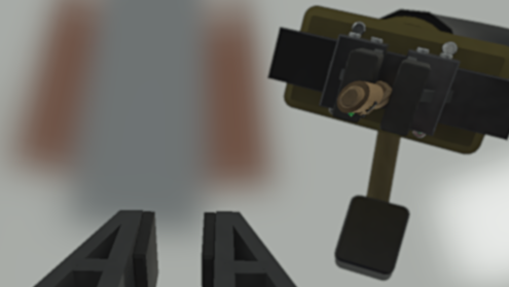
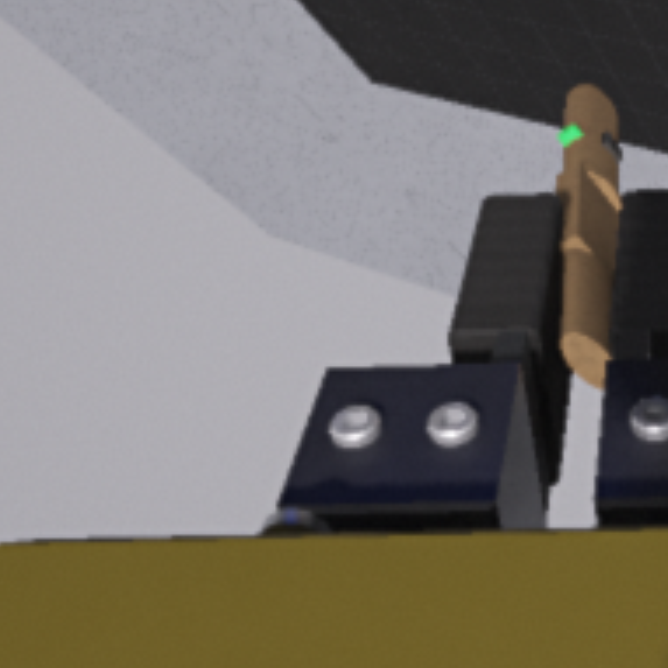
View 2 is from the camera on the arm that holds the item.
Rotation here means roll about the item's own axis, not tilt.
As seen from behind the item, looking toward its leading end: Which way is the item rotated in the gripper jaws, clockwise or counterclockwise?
counterclockwise
